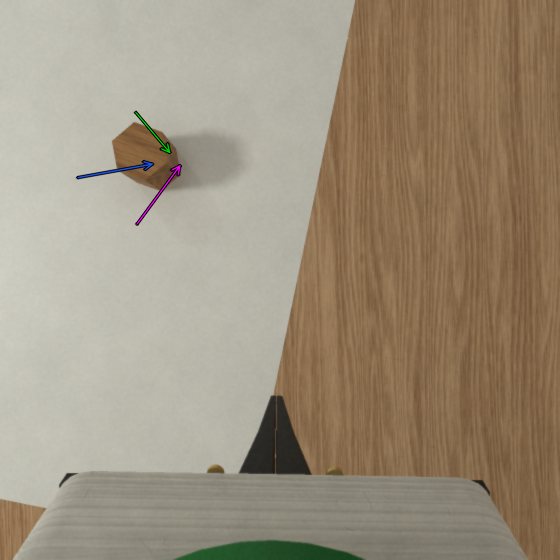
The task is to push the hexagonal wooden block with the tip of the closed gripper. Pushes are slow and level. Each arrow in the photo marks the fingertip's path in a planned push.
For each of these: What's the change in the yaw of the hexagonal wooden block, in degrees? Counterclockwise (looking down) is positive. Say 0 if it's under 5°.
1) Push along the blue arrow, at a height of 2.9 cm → 36
